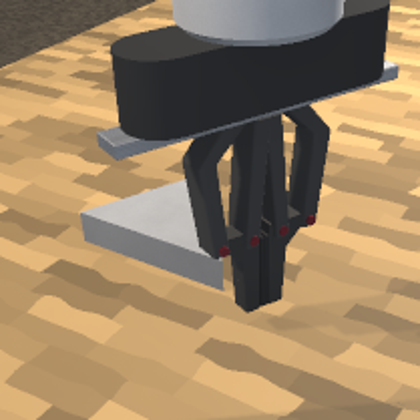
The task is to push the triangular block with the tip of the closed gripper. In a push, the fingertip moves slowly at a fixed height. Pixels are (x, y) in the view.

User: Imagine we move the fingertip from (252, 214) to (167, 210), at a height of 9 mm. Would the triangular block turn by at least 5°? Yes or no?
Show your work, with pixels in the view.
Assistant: In the view, it goes mostly left.
The center of mass is at (166, 228).
The push's line passes above the center of mass.
Pushing left, above the center of mass, turns it counterclockwise.
Answer: Yes
